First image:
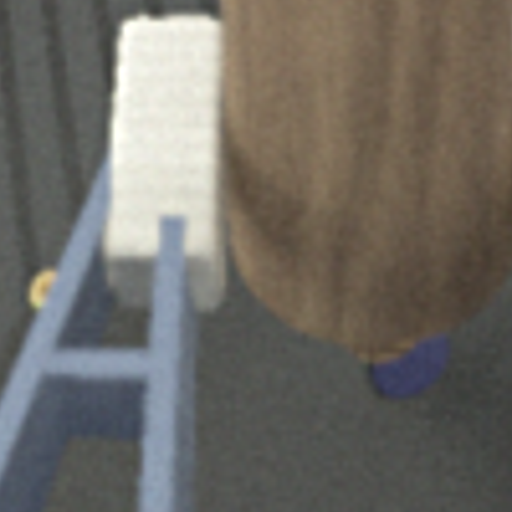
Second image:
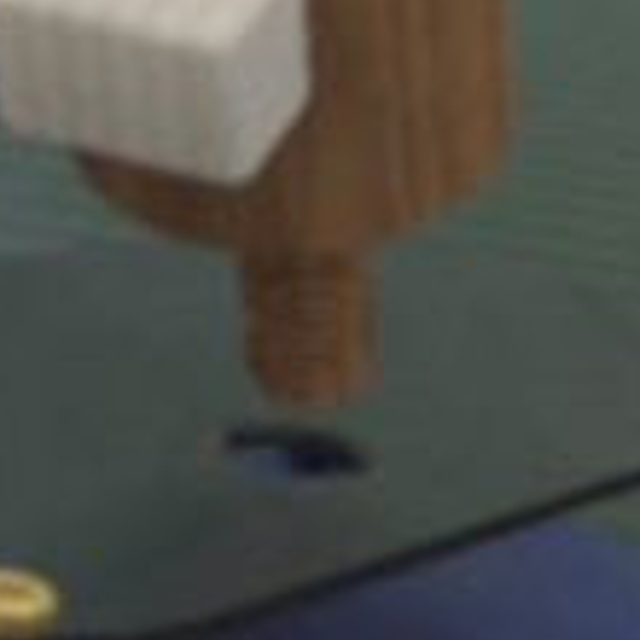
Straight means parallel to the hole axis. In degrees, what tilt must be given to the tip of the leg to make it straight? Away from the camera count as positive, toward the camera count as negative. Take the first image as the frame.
-21°
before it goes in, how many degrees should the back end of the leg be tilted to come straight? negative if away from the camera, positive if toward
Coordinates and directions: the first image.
-21°
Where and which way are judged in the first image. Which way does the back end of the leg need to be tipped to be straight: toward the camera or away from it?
The back end needs to be tipped away from the camera.
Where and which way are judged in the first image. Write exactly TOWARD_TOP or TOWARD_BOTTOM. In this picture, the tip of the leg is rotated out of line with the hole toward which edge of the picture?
TOWARD_BOTTOM
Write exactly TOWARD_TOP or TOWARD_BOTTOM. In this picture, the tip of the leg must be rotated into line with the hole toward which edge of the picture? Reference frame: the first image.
TOWARD_TOP
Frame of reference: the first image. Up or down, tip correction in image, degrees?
Up 21°
